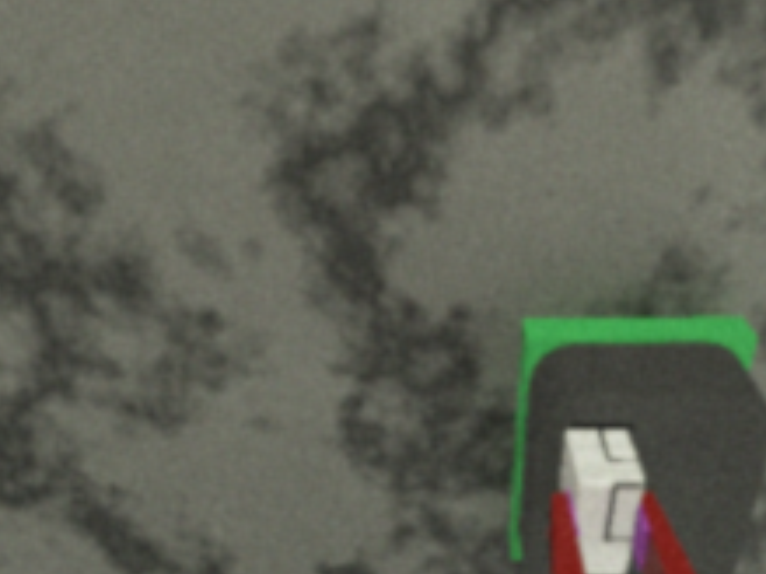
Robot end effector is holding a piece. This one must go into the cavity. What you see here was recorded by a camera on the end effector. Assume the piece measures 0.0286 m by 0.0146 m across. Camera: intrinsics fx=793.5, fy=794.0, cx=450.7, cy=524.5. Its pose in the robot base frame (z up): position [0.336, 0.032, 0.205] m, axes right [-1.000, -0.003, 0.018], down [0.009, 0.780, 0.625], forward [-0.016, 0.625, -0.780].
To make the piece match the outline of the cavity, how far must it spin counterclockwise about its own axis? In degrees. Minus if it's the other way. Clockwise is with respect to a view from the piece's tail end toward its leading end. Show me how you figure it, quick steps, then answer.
Across its leading end, its midline runs from [563, 477] to [615, 476]
Matched to the cavity, that would run from [563, 477] to [615, 476]
So it's rolled about 0°
Final answer: 0
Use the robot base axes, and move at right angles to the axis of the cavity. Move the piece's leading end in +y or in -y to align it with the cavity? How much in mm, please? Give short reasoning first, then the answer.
Move right ≈ 1.8 mm, along [-0.95, -0.32, 0.00]
Move away from the camera ≈ -0.1 mm, along [-0.32, 0.95, 0.00]
y: 1.8 × -0.32 + -0.1 × 0.95 = -0.7 mm
Final answer: -y, 0.7 mm
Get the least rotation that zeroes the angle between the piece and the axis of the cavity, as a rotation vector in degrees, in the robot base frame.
[0, 0, 0]
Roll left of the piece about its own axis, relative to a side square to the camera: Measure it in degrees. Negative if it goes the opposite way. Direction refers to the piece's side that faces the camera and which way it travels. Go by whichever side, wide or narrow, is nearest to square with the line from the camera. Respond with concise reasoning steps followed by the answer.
Across its leading end, its midline runs from [563, 477] to [615, 476]
Square to the camera, that would run from [563, 483] to [614, 470]
So it's rolled about 18° right
Final answer: -18
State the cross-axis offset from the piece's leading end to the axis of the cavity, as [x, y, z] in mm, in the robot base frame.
[-1.7, -0.7, 0.0]
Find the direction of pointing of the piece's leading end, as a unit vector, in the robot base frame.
[0.00, 0.00, -1.00]
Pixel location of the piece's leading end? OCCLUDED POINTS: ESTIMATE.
[589, 477]
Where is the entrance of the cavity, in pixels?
[595, 472]
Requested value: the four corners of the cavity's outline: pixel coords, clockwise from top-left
[570, 423], [634, 422], [617, 518], [560, 518]
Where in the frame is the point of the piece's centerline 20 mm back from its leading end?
[602, 526]
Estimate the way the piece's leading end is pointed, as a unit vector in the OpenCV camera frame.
[-0.02, -0.62, 0.78]
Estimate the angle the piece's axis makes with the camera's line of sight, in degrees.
37°
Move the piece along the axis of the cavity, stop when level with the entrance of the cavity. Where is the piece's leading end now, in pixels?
[588, 475]
